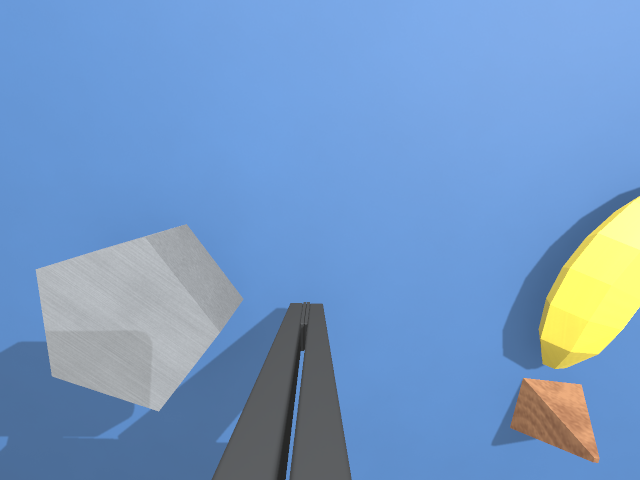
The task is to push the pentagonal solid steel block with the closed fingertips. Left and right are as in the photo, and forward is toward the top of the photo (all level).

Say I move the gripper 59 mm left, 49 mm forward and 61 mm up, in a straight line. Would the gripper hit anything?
No.

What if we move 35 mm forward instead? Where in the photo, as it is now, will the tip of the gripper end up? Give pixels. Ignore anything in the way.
(306, 247)

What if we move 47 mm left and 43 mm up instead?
(175, 362)
